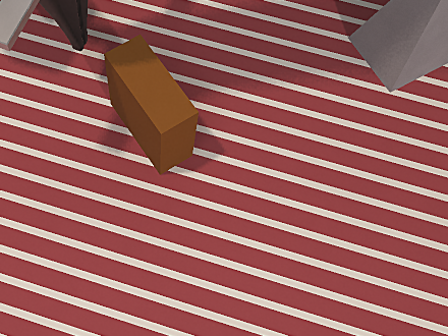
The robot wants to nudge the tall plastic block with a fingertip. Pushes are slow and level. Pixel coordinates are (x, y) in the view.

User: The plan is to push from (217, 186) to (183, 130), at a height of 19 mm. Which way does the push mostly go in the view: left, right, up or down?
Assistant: up

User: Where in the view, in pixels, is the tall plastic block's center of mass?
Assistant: (150, 107)

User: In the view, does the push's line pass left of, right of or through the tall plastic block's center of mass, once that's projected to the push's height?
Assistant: Right of it

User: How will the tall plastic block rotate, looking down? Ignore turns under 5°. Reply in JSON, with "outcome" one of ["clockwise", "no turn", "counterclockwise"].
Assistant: {"outcome": "counterclockwise"}
